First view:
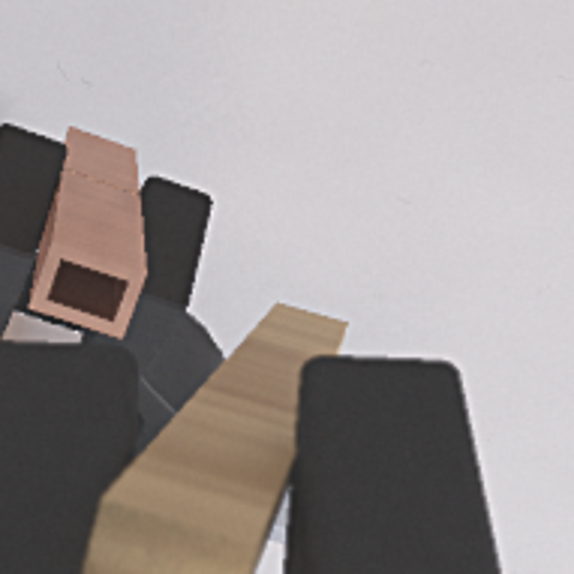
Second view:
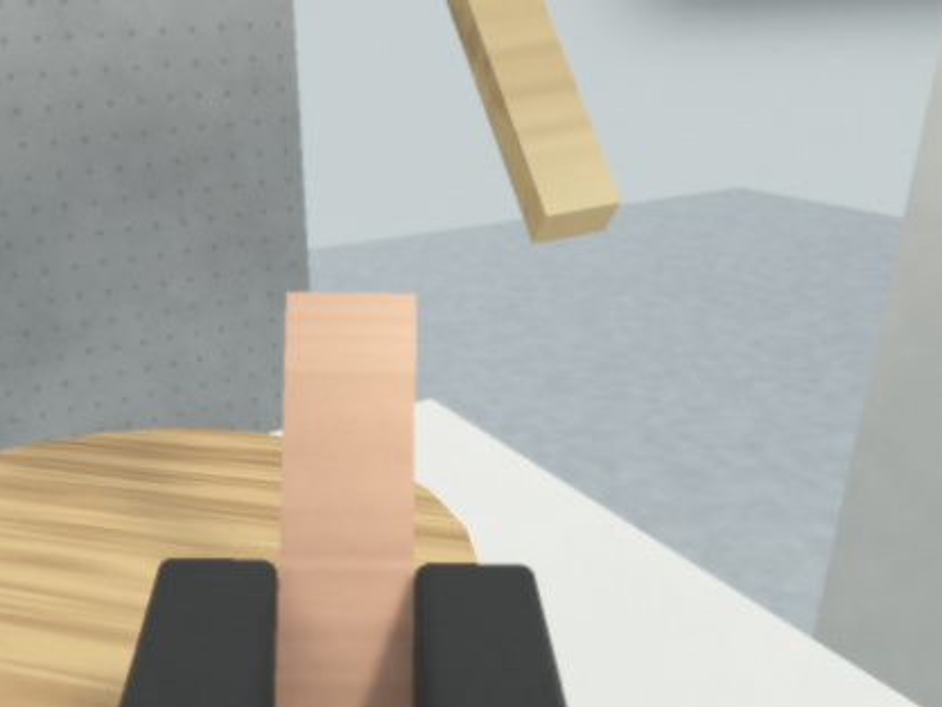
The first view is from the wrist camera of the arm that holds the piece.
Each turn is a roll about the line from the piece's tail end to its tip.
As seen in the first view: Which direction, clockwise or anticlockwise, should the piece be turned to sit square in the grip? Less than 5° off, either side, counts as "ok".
Anticlockwise
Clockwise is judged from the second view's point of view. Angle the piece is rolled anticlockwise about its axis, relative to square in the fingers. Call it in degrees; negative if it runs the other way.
+12
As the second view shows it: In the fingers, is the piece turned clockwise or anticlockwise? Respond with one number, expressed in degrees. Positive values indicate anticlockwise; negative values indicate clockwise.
+12
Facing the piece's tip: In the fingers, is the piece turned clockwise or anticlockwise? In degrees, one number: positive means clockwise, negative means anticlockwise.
-12
